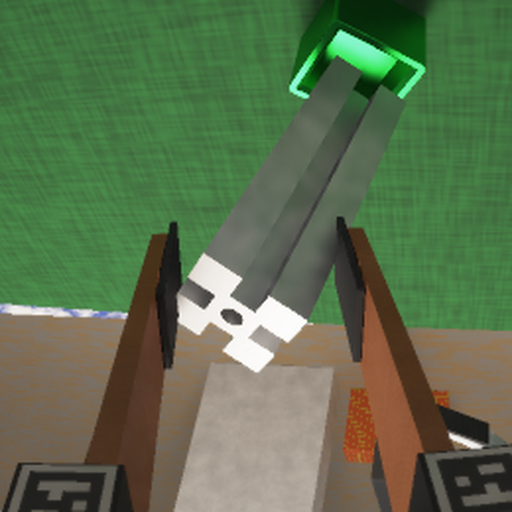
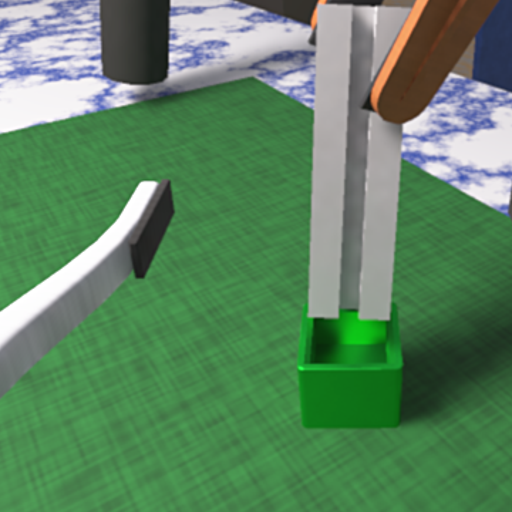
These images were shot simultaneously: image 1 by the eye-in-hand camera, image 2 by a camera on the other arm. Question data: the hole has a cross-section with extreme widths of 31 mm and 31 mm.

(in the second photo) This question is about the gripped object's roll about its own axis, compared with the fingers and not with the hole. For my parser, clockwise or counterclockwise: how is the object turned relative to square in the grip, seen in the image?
clockwise
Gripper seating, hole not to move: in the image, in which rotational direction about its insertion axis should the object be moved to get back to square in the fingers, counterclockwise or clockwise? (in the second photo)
Counterclockwise
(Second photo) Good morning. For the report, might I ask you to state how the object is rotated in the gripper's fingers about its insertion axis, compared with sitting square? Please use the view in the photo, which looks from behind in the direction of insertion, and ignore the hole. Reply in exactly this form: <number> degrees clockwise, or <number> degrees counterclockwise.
27 degrees clockwise
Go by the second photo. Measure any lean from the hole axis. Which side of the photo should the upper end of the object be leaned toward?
The left.
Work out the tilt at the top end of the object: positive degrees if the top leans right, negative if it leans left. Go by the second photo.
+4°
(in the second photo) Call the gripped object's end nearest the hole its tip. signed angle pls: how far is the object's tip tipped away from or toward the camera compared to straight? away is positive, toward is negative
-14°
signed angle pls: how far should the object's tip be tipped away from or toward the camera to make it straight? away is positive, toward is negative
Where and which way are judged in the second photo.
+14°
